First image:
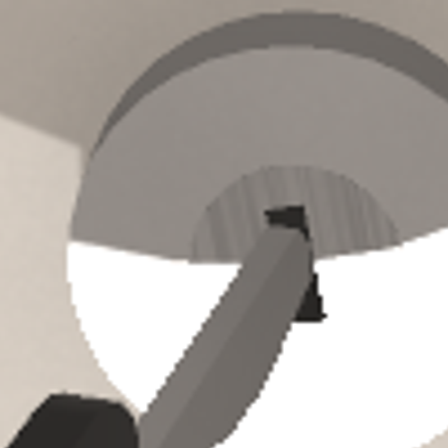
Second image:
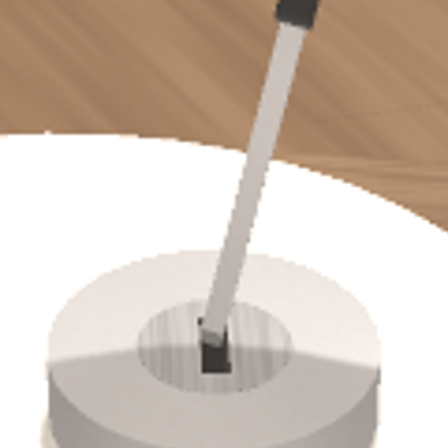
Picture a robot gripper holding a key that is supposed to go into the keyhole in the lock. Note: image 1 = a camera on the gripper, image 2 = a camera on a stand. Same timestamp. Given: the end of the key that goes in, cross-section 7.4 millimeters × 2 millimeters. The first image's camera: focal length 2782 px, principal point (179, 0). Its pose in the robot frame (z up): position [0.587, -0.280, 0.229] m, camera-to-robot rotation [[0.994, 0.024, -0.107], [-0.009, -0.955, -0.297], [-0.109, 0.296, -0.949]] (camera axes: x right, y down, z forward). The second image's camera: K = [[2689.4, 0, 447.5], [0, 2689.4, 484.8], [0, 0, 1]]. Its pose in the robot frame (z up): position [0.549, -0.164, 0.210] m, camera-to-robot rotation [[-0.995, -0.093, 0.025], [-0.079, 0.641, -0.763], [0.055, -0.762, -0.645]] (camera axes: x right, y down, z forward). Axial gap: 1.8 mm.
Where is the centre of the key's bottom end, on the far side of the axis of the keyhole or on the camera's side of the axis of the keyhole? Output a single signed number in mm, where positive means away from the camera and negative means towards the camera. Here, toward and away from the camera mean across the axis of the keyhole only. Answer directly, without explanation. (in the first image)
-1
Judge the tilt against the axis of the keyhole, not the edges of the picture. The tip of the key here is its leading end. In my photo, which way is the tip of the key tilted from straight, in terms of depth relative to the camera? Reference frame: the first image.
Toward the camera
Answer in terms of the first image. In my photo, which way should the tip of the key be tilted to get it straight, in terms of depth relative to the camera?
Away from the camera
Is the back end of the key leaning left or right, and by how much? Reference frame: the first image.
Left, 11°
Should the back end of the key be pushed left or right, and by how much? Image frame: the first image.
Right, 11°
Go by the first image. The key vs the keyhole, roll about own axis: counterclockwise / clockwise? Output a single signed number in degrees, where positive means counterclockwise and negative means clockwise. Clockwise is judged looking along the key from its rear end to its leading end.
-12
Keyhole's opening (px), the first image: (296, 265)
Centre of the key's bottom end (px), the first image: (295, 260)
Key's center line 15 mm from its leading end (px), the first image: (224, 374)
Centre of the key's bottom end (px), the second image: (211, 336)
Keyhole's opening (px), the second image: (214, 345)
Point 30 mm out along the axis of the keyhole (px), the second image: (214, 44)
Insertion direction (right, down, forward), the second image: [-0.05, 0.76, 0.65]
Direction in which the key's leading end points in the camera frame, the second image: [-0.26, 0.77, 0.58]
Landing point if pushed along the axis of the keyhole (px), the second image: (211, 352)
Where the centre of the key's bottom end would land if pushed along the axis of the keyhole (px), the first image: (297, 249)
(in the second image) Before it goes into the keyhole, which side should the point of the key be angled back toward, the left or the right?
It should be angled back toward the right.
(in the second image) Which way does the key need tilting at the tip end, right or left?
Right
